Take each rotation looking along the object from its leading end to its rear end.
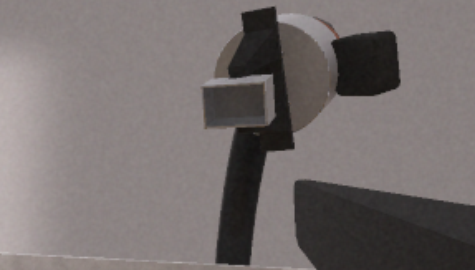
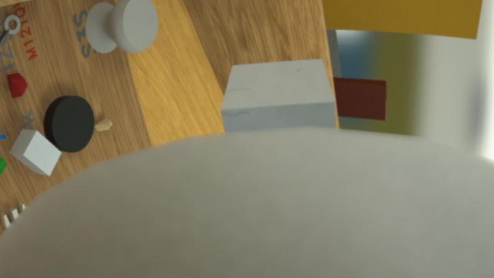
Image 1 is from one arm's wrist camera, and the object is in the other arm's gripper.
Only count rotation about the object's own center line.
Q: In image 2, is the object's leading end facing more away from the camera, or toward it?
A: away
